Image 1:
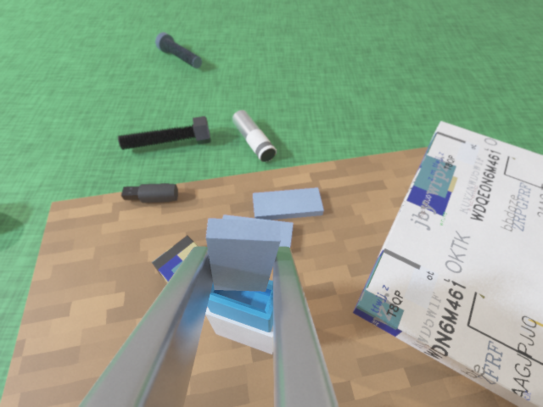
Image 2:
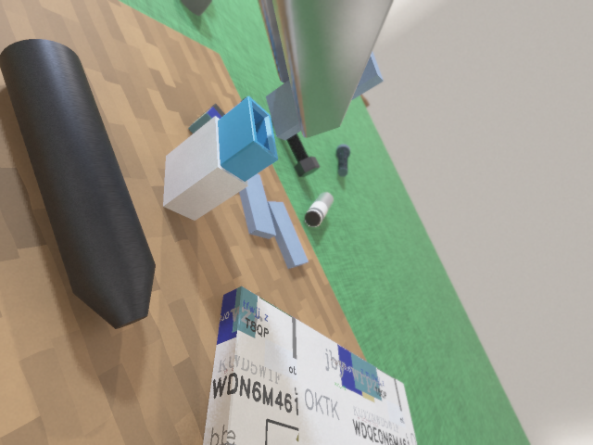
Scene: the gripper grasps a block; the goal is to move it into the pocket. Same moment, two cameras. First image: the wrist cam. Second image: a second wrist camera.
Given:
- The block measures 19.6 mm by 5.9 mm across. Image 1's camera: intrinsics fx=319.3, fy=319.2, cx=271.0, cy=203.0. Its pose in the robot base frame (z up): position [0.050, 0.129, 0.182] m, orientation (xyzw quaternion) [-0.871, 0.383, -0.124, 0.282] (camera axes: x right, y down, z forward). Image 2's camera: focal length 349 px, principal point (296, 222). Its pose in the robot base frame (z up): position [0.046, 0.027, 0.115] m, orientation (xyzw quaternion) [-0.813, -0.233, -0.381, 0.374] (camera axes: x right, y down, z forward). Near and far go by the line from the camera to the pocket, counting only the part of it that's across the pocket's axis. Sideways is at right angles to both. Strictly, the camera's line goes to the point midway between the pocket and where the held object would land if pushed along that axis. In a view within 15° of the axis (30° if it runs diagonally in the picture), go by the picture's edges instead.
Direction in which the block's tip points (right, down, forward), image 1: [-0.10, 0.52, 0.85]
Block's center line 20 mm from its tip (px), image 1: (241, 264)
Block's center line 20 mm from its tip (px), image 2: (313, 93)
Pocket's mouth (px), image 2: (263, 127)
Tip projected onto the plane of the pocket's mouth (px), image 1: (241, 289)
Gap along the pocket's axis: 6.7 mm
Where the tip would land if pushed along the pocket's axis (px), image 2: (263, 127)
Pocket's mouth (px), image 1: (242, 290)
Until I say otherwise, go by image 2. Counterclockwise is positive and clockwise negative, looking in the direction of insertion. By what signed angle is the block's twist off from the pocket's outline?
+19°
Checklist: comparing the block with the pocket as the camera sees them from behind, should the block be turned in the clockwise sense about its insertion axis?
Yes
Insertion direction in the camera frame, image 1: [0.00, 0.59, 0.81]
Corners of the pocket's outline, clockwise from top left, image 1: (221, 272), (271, 288), (264, 308), (212, 291)
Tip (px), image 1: (240, 283)
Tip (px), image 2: (275, 118)
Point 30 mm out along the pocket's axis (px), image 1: (235, 256)
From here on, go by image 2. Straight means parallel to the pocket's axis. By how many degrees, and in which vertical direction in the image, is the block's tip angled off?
2° up
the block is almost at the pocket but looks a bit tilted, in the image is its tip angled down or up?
its tip is angled up.
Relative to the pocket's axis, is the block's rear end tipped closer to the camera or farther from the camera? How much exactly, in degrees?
7° closer
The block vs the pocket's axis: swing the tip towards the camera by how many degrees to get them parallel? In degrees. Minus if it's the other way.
7
